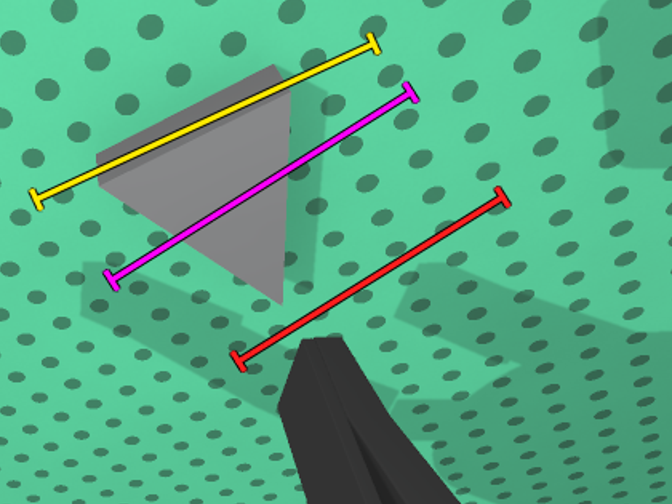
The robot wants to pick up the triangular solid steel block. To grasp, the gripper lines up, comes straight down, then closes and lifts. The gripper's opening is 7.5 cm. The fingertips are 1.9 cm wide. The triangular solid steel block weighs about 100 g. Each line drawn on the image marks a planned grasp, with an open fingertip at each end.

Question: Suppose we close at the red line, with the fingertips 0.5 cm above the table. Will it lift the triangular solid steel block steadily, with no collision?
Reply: No.
